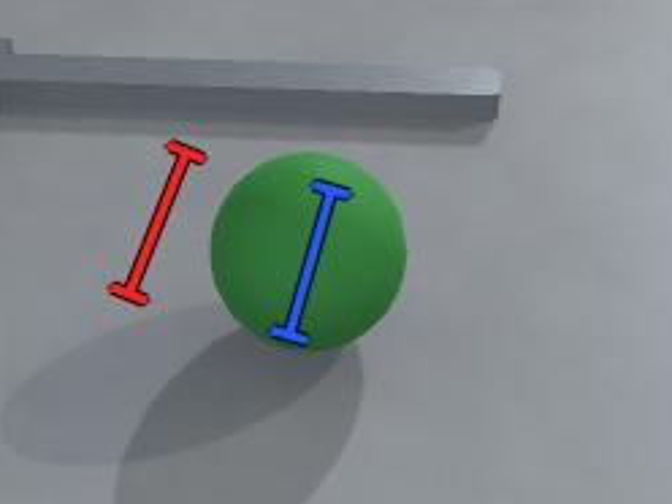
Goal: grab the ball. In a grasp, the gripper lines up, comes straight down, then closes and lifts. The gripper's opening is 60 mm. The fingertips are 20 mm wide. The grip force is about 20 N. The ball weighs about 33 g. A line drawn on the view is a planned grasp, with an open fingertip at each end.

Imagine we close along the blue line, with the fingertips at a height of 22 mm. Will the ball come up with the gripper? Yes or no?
Yes
